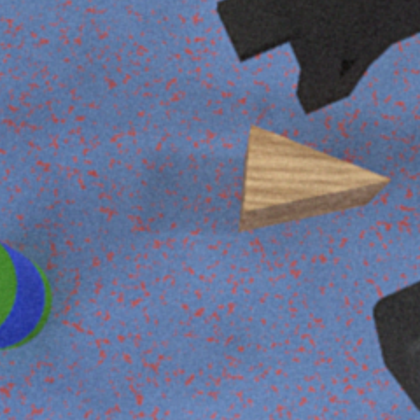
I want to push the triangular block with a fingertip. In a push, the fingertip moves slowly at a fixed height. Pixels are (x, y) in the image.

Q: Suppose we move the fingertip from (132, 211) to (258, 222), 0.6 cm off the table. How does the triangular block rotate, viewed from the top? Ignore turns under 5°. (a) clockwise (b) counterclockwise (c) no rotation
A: b
